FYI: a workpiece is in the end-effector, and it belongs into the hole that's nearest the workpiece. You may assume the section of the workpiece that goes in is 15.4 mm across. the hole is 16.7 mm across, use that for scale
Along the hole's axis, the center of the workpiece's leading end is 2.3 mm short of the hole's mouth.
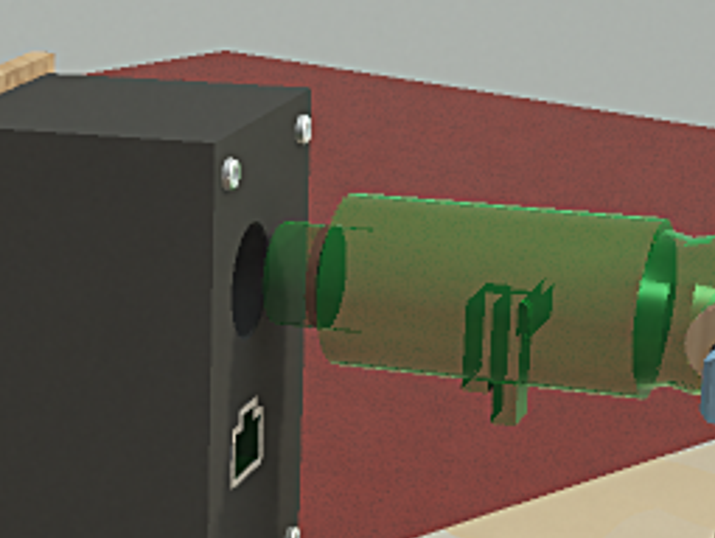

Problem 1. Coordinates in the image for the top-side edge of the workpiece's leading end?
(284, 223)
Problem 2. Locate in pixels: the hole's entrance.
(250, 280)
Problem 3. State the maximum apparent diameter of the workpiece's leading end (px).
97 px
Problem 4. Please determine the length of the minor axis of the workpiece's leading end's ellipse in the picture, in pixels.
30 px
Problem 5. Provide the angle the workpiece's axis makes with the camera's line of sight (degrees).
73°
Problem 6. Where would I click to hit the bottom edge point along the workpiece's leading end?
(273, 320)
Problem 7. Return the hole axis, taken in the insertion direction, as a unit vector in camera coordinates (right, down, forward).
[-0.89, -0.12, 0.44]
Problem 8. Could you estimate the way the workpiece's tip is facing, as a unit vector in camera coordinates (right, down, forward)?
[-0.88, -0.12, 0.45]
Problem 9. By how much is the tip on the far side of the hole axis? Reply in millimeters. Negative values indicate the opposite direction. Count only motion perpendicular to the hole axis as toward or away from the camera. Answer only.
6.1
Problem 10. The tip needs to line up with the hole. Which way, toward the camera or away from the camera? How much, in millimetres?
Toward, 6.1 mm
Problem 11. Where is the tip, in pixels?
(278, 272)
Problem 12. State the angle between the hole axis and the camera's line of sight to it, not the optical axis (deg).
73°
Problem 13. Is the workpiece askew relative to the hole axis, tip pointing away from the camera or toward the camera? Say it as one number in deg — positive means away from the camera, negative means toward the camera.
1
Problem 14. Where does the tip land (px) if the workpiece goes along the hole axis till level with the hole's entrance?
(263, 271)
